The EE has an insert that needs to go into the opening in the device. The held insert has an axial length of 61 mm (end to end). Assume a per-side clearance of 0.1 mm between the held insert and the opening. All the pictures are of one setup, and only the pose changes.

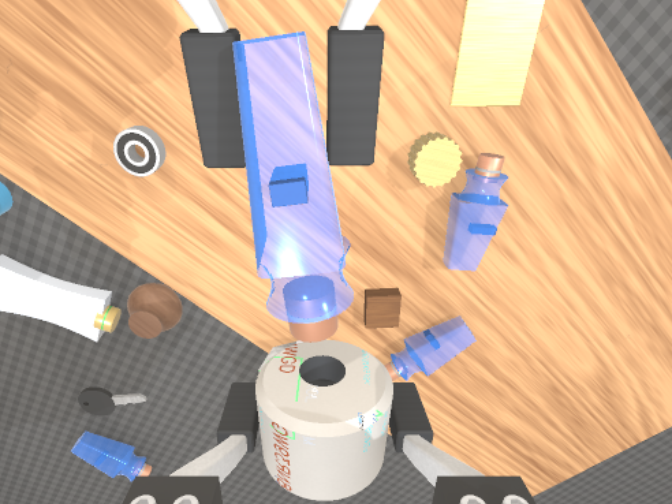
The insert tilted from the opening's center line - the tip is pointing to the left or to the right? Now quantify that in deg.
right, 7 deg
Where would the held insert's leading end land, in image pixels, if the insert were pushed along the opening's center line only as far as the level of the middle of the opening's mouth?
[314, 366]
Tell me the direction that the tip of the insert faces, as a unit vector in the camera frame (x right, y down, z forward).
[0.12, 0.82, 0.55]

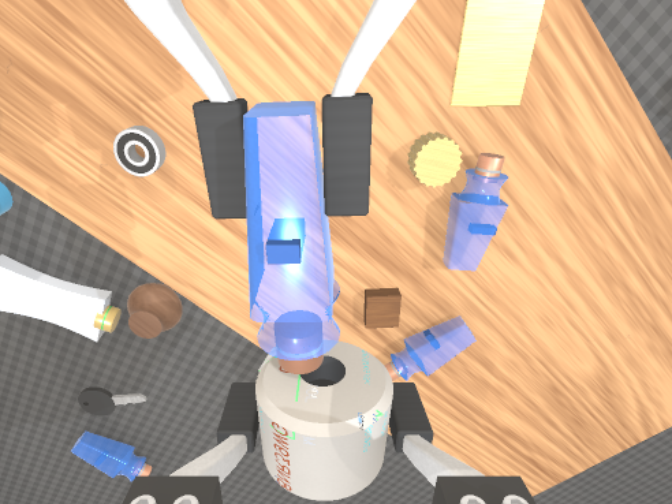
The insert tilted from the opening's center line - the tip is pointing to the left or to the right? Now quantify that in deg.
right, 2 deg
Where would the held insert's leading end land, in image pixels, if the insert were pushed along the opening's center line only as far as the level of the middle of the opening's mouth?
[300, 364]
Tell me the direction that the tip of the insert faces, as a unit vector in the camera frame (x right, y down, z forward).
[0.04, 0.81, 0.59]

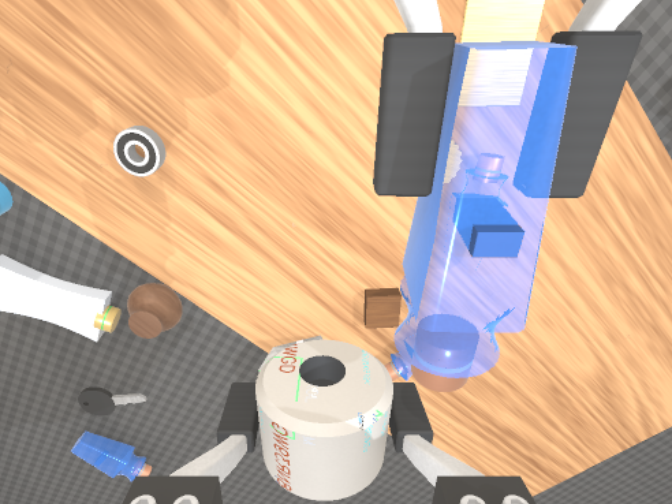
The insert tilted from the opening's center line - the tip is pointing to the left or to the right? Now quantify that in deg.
right, 1 deg
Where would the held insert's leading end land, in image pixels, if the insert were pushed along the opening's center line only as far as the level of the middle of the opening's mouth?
[430, 408]
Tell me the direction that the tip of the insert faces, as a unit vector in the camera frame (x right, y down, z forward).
[0.03, 0.80, 0.60]

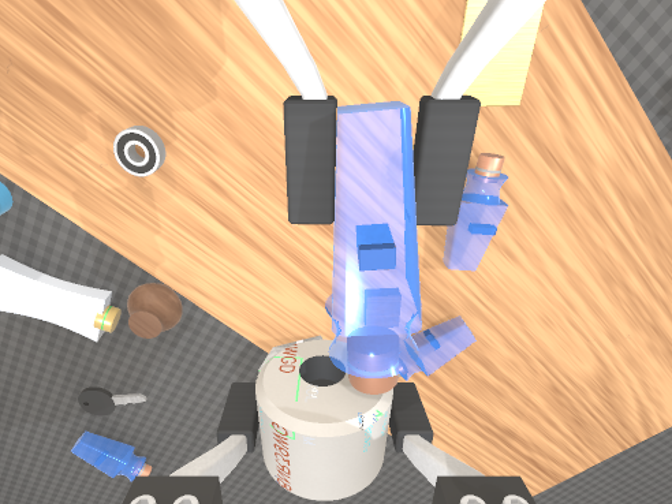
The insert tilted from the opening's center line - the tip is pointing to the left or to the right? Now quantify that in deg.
right, 5 deg
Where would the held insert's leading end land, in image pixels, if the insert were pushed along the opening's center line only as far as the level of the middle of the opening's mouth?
[372, 386]
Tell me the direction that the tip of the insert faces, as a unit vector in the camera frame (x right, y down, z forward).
[0.09, 0.85, 0.53]

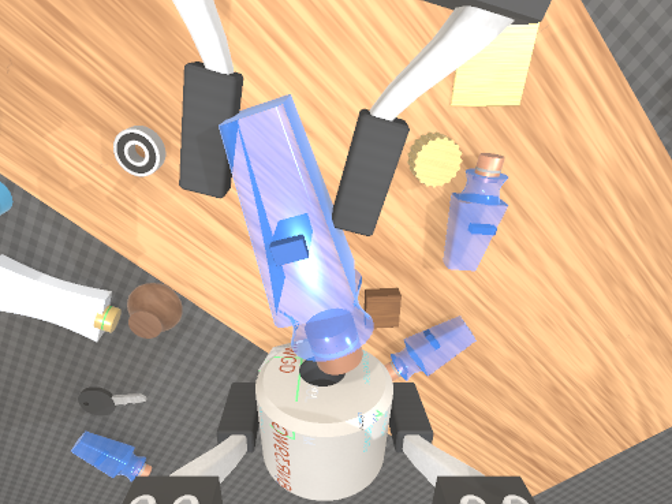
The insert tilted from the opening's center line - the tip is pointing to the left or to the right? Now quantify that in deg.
right, 16 deg
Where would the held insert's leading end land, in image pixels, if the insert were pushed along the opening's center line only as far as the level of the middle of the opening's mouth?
[340, 371]
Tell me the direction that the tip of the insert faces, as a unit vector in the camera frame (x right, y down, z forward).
[0.29, 0.79, 0.54]

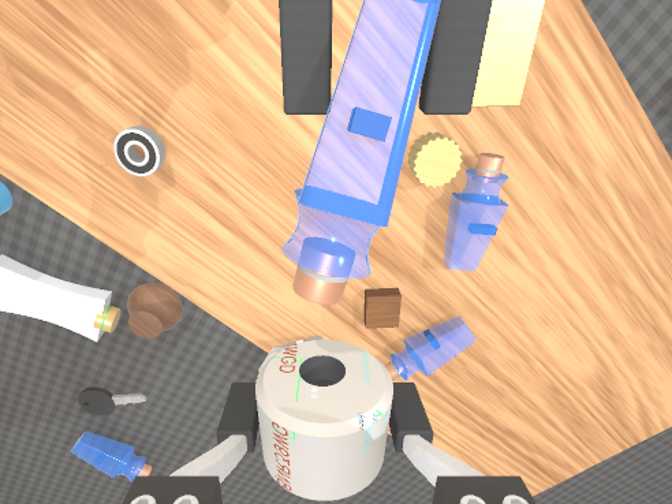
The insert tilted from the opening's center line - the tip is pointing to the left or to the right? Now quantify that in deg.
left, 15 deg
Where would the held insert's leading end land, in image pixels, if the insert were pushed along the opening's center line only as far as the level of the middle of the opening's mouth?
[317, 364]
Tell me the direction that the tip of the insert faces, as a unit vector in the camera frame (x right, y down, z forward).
[-0.25, 0.86, 0.45]

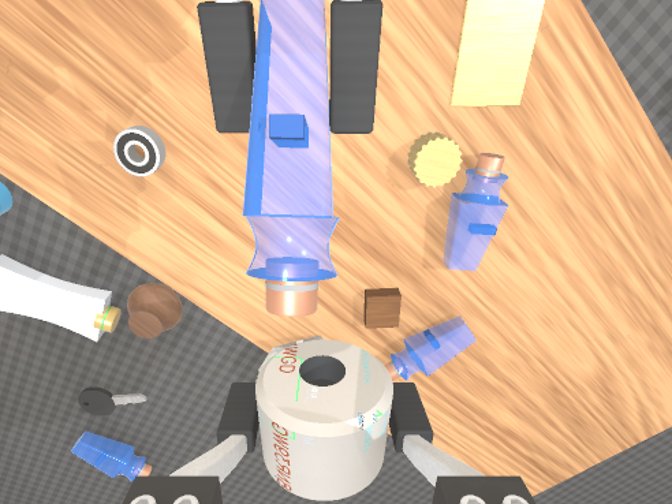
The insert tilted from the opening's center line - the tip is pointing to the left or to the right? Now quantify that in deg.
left, 2 deg
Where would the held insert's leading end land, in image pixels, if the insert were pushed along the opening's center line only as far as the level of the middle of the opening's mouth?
[294, 371]
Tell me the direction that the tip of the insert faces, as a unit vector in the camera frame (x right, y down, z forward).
[-0.03, 0.96, 0.28]

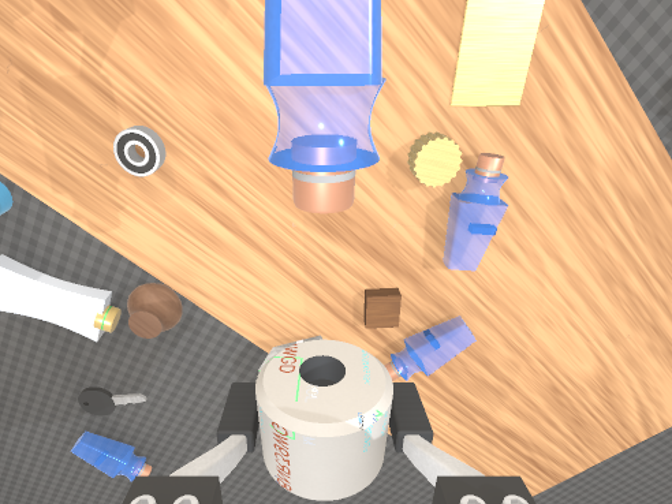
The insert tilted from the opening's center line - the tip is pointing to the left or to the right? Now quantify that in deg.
0 deg
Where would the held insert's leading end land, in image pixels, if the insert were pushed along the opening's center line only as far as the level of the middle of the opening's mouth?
[322, 370]
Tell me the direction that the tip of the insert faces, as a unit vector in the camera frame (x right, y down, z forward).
[0.01, 0.82, 0.57]
